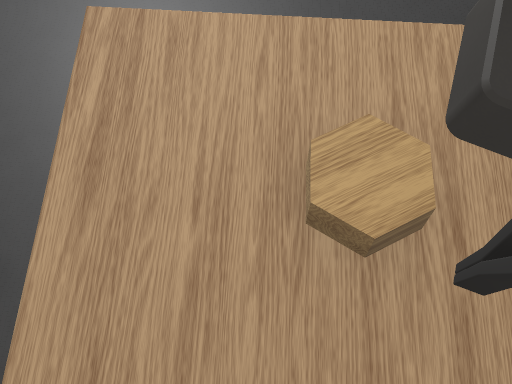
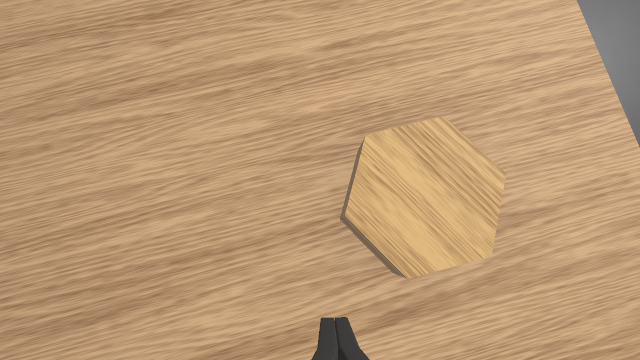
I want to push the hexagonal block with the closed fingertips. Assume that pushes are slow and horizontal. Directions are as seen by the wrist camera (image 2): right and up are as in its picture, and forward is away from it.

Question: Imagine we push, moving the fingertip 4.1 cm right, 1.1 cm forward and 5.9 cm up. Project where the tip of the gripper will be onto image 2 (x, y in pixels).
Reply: (413, 211)

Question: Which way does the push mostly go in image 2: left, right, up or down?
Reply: up

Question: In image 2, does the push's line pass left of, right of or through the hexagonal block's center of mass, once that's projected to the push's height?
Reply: Through it

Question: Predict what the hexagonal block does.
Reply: It slides along with almost no turn.

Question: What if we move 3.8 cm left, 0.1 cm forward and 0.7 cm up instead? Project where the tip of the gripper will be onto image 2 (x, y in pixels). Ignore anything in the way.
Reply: (254, 321)

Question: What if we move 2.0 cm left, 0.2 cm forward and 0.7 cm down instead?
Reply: (293, 351)
